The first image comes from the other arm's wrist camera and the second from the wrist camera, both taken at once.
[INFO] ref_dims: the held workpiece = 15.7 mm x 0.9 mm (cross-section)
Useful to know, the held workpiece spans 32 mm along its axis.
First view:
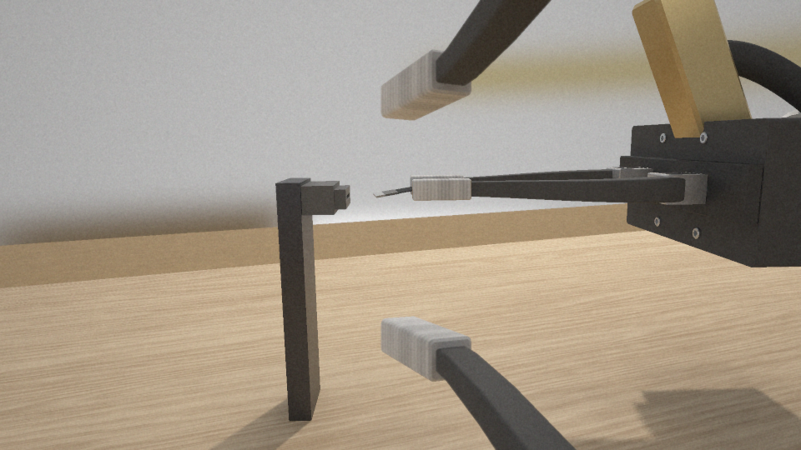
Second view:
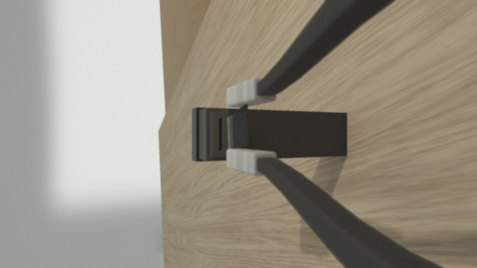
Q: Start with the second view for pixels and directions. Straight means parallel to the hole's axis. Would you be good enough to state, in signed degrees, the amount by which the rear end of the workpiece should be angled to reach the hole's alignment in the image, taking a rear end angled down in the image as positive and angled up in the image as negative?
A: +7°
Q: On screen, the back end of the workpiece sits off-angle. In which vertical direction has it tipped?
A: Up
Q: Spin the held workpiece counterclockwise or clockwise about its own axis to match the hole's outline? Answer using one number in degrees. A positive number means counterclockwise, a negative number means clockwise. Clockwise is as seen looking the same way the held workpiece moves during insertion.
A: 0
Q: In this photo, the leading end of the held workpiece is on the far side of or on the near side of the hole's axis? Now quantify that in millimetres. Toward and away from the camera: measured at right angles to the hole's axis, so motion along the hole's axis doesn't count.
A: 0.3 mm to the near side
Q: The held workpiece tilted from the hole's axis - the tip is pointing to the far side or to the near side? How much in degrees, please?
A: 8° to the far side
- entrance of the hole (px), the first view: (348, 196)
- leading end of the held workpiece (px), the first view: (374, 195)
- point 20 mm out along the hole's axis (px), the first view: (392, 195)
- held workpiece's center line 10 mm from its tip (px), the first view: (396, 191)
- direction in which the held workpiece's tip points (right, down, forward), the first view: [-0.98, 0.18, -0.11]
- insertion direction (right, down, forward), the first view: [-1.00, 0.02, -0.02]
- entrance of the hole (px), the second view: (220, 134)
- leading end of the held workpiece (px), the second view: (228, 134)
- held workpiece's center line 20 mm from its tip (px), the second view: (239, 128)
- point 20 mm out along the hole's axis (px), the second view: (235, 134)
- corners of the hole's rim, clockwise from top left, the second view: (219, 118), (222, 118), (222, 150), (219, 150)
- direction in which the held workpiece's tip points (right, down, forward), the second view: [-0.25, 0.12, 0.96]
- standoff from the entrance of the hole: 12.1 mm
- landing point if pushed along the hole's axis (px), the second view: (220, 134)
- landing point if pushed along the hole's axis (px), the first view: (348, 195)
